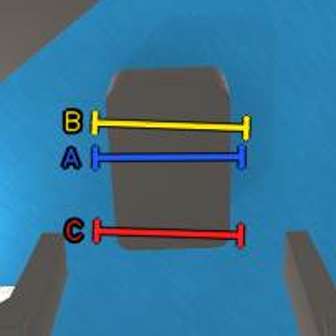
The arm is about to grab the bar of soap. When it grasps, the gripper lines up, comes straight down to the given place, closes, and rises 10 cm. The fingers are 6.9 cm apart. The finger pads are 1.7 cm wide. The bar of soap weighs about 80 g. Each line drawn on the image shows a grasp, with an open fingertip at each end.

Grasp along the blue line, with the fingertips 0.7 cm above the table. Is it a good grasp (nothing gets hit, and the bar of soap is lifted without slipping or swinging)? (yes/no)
yes
